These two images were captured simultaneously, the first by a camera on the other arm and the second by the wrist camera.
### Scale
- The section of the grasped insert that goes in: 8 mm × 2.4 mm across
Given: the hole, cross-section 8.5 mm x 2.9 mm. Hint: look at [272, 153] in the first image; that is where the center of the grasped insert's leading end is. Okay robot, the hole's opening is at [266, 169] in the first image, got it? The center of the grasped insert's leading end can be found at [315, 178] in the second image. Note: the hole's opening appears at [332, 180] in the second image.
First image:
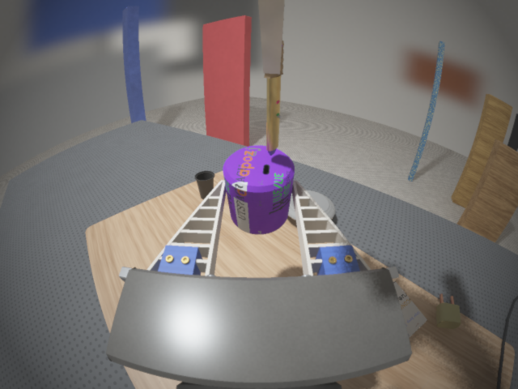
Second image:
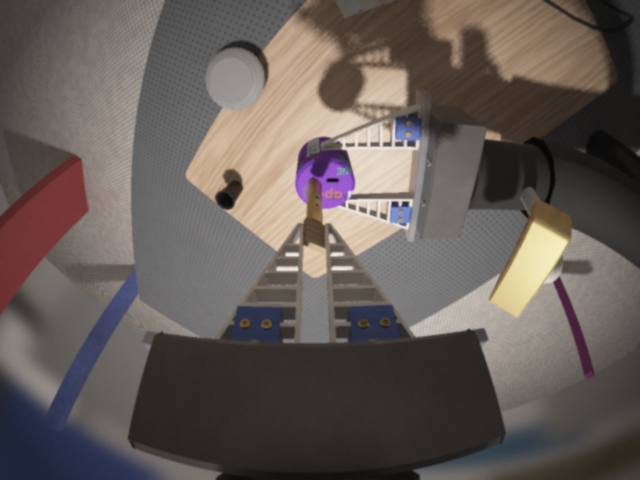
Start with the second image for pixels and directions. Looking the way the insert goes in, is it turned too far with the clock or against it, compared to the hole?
With it
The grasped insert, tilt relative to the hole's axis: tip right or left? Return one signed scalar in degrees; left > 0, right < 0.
-1
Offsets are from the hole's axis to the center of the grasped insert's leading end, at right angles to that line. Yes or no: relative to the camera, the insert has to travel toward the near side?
No
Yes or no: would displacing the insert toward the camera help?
No
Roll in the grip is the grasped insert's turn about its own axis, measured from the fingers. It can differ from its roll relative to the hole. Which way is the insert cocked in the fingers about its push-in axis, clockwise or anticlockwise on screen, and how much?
clockwise, 30°
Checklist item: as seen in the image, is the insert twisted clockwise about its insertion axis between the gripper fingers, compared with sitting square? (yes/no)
Yes
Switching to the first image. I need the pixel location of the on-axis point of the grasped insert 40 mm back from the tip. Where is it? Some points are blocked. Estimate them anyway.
[273, 91]
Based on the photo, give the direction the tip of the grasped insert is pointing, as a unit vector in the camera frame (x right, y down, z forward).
[0.02, 0.69, 0.72]
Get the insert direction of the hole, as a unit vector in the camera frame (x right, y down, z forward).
[0.01, 0.68, 0.73]
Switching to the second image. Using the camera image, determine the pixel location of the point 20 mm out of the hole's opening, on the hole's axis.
[334, 195]
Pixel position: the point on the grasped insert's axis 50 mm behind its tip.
[314, 225]
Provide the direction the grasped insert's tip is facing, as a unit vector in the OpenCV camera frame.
[-0.01, -0.68, 0.73]
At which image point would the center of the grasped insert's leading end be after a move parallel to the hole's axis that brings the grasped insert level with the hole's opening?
[315, 177]
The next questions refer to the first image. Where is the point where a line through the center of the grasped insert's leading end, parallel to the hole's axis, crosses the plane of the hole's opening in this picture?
[272, 156]
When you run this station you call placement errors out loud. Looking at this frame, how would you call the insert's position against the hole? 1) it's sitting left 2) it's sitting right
2
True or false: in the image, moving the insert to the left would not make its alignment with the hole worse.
True
